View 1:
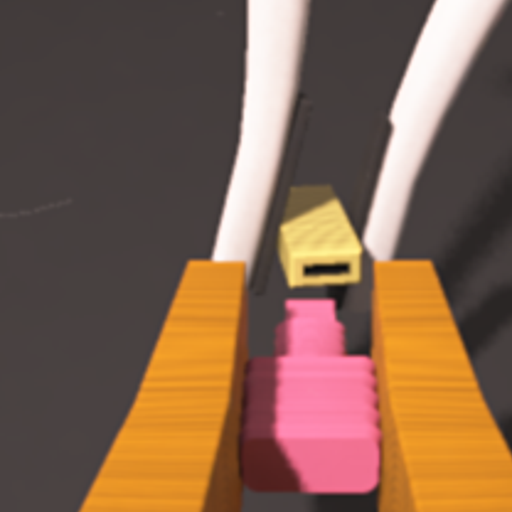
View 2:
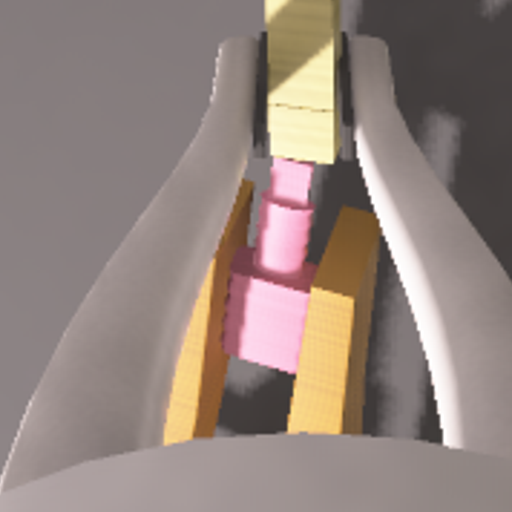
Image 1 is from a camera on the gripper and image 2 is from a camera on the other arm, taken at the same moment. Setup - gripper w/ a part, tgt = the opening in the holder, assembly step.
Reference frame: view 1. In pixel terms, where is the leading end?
[310, 305]
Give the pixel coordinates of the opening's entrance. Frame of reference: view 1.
[326, 269]
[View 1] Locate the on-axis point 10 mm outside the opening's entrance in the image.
[340, 304]
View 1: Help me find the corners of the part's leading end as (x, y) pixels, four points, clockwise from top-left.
[286, 299], [333, 299], [333, 310], [286, 310]
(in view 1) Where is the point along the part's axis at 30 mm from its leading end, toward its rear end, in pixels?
[310, 436]
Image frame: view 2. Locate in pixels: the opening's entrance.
[305, 152]
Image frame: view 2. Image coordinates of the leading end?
[294, 159]
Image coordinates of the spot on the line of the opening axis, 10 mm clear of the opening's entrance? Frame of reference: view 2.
[306, 214]
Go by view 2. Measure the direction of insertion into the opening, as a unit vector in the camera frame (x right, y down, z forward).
[-0.01, -0.90, -0.44]
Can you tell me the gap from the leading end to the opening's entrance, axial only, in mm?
3 mm
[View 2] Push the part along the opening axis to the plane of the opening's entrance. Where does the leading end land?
[293, 138]
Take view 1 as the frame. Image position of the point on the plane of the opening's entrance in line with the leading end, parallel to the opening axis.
[306, 293]
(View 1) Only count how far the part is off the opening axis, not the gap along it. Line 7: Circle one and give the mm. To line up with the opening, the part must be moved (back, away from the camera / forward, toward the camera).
Forward, toward the camera, 2 mm
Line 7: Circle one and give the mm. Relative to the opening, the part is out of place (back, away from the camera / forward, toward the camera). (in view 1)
Back, away from the camera, 2 mm
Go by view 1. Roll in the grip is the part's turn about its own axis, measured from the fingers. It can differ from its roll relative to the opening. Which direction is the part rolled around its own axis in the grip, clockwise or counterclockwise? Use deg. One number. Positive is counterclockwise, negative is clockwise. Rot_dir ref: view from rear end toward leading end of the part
0
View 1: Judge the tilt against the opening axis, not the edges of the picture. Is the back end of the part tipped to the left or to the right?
left
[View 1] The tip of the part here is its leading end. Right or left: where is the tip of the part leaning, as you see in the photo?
right
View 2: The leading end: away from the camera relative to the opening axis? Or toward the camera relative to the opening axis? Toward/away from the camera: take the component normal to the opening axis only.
Away
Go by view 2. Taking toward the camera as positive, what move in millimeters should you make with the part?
3 mm
